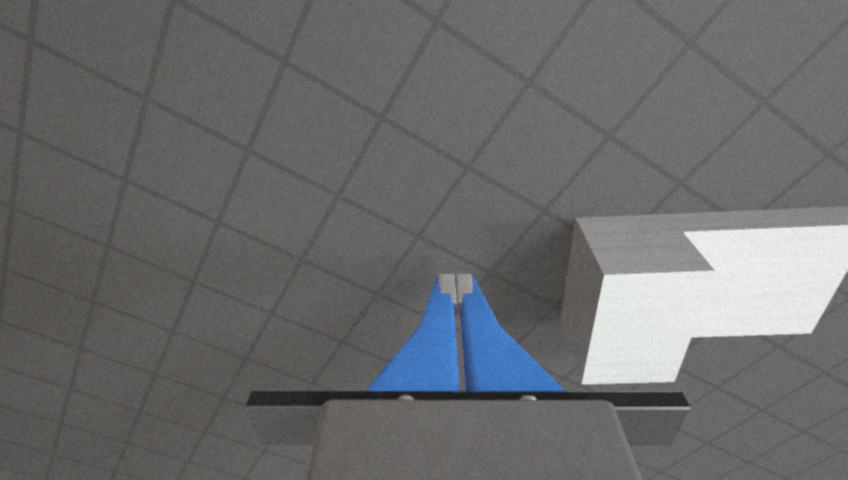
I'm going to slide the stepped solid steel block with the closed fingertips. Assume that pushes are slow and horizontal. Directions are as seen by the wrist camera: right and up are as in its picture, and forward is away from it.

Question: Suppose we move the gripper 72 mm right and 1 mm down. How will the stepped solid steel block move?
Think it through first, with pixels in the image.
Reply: The push goes from (454, 281) to (630, 284).
In the image, it goes mostly right.
The center of mass is at (673, 289).
The push's line passes through the center of mass.
Pushing right, through the center of mass, slides it with almost no turn.
Answer: It slides along with almost no turn.

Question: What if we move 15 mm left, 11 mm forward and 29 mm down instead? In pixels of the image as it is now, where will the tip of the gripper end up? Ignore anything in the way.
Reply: (419, 345)

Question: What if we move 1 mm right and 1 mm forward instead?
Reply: (457, 280)
